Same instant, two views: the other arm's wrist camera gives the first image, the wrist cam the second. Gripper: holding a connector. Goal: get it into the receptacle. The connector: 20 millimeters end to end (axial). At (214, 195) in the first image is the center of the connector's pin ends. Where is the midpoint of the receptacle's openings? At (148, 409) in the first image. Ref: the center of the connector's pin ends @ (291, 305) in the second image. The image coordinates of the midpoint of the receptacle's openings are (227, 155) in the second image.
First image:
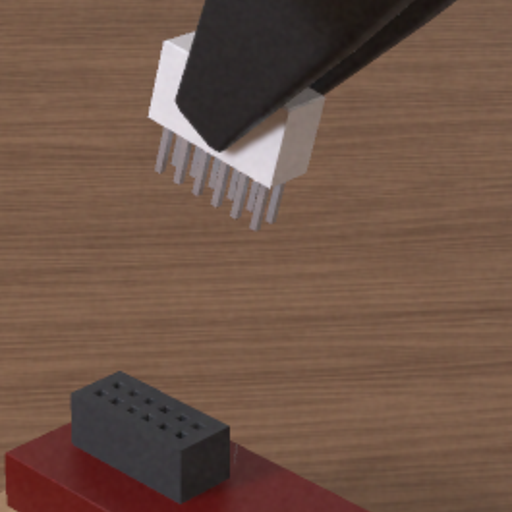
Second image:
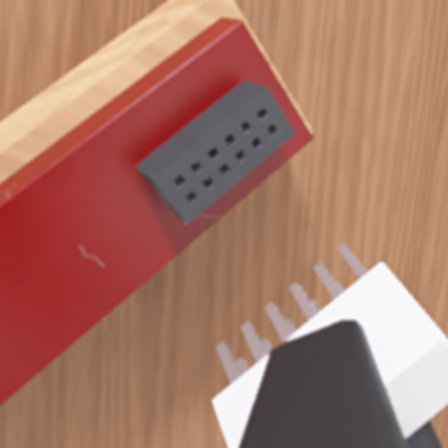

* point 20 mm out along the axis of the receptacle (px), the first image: (147, 288)
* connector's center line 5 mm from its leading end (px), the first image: (221, 164)
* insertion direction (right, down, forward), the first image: [-0.02, 0.92, 0.38]
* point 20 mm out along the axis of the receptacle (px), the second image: (285, 187)
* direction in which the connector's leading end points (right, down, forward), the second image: [-0.35, -0.40, 0.85]
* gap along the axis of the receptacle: 37.6 mm
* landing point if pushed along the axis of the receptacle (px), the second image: (178, 210)
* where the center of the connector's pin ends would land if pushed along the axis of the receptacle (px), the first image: (214, 432)

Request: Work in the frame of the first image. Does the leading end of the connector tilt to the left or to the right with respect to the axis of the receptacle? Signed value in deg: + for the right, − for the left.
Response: -11

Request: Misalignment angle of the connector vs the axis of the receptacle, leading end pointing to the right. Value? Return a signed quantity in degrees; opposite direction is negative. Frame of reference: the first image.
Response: -11

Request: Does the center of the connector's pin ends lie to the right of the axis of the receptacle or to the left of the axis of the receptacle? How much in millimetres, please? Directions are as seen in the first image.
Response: 9.6 mm right

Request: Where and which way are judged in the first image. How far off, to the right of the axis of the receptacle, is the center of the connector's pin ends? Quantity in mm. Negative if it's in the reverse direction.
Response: 9.6

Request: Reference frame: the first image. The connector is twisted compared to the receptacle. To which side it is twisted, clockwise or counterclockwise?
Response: Counterclockwise

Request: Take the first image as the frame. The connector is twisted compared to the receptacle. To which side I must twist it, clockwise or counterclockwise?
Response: Clockwise

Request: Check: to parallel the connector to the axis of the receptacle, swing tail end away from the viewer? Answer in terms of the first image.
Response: yes

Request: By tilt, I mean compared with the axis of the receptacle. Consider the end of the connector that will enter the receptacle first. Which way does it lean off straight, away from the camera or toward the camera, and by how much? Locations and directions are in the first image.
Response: Away from the camera, 7°

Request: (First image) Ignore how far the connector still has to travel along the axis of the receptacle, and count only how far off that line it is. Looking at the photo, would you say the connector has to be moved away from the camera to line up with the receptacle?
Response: Yes

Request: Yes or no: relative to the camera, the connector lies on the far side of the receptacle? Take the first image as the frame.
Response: No
